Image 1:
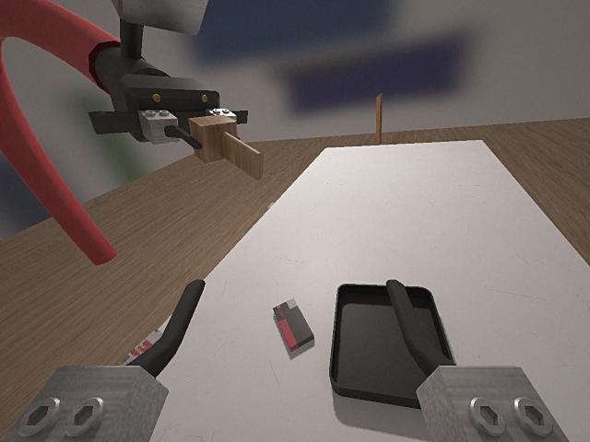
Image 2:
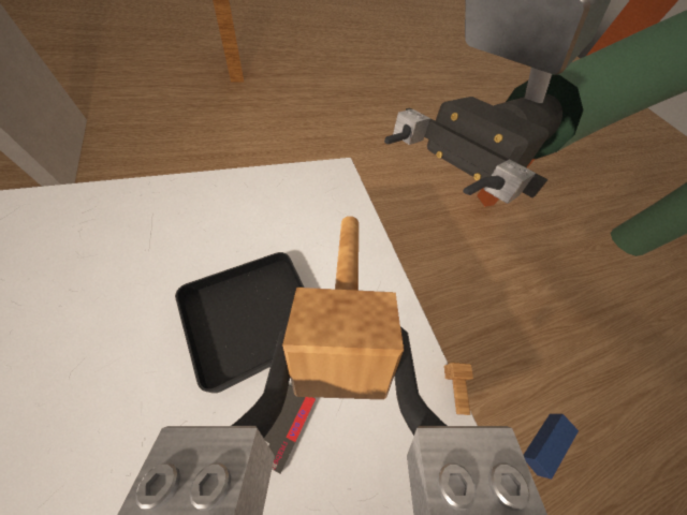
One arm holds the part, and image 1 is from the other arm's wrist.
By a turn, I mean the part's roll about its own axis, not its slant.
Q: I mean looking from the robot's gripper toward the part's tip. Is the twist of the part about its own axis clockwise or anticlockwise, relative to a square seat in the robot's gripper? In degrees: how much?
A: 4° clockwise
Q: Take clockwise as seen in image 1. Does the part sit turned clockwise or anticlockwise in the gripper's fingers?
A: anticlockwise
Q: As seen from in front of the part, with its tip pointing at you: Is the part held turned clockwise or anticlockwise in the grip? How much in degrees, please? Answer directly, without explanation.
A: 4° anticlockwise
